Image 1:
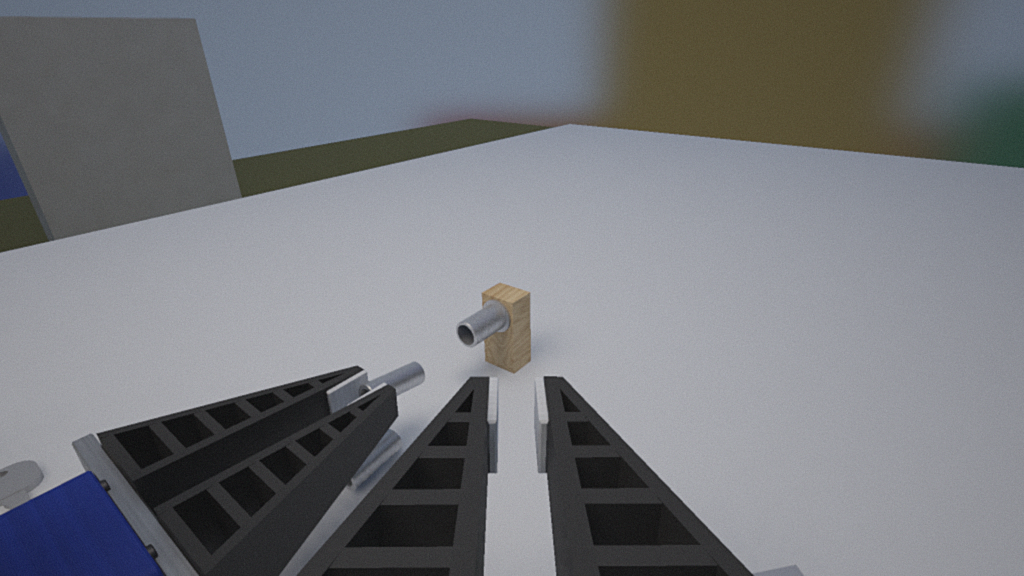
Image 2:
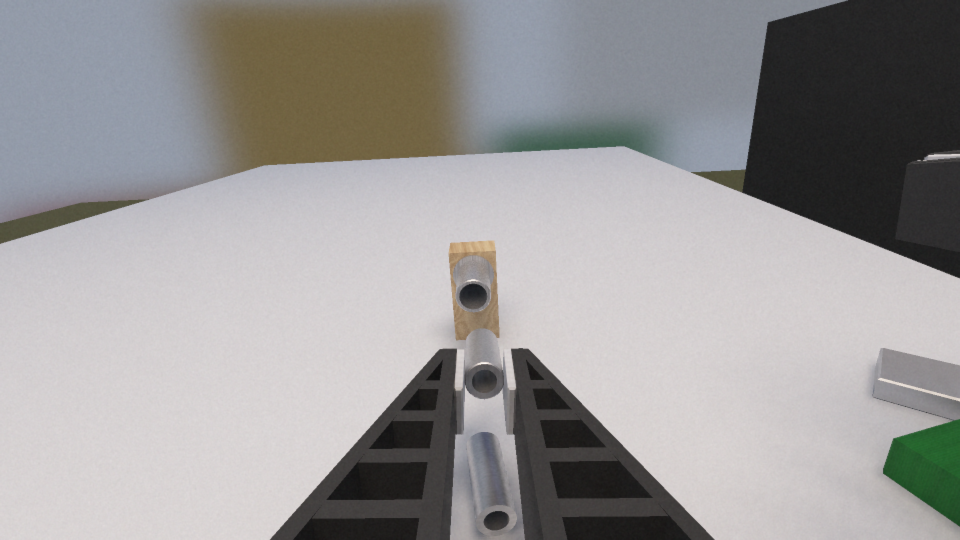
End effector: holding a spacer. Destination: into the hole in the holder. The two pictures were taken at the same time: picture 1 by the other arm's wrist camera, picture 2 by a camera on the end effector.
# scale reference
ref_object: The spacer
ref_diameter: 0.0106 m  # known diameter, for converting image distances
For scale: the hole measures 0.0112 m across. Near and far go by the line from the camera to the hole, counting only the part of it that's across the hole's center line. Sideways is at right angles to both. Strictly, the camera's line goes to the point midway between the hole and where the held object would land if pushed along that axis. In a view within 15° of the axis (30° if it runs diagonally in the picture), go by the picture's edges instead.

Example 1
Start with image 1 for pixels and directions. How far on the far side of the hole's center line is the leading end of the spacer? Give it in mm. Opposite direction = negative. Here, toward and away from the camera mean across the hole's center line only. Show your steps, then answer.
Image 1: leading end at (416, 372), hole at (465, 335)
Image 2: leading end at (481, 343), hole at (473, 296)
Let g be the gap along the axis, d the offset away from image 1's camera, and s the offset downward in image 1
s ≈ 2.8 mm
In image 1 it looks 27.1 mm out along the axis: 0.79 g + 0.61 d = 27.1
In image 2 it looks 2.9 mm across the axis (right is positive): -0.71 d + 0.71 s = 2.9
Solving: g = 35.3 mm, d = -1.3 mm
Final answer: -1.3
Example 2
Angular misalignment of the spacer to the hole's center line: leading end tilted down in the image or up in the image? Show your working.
Leading end at (416, 372)
10 mm back along its center line: (399, 380)
If it were straight, that would be at (399, 383)
The difference has a component of 2.4 px up in the image
At about 2.33 px/mm, that's 2.4 / 2.33 = 1.0 mm
Its rear end leans asin(1.0 / 10) = 6° that way, so its leading end points down in the image
Final answer: Down
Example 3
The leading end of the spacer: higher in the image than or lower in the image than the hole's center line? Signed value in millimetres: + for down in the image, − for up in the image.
2.8
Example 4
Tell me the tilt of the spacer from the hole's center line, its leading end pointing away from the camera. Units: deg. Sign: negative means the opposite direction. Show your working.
Leading end at (416, 372)
10 mm back along its center line: (399, 380)
If it were straight, that would be at (399, 383)
The difference has a component of 1.4 px closer to the camera
At about 1.17 px/mm, that's 1.4 / 1.17 = 1.2 mm
Its rear end leans asin(1.2 / 10) = 7° that way, so its leading end points farther from the camera
Final answer: 7
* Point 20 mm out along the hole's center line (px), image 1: (436, 353)
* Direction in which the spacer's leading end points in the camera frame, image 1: [0.59, -0.22, 0.78]
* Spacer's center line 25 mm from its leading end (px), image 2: (484, 377)
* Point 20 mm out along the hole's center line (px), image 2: (473, 319)
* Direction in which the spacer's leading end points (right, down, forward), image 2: [-0.02, -0.20, 0.98]
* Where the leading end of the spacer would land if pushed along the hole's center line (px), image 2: (480, 298)
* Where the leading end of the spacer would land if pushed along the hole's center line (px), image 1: (470, 338)
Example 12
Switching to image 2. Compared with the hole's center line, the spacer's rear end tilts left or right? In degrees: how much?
Right, 1 deg
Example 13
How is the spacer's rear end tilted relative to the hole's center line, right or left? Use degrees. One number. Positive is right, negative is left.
1
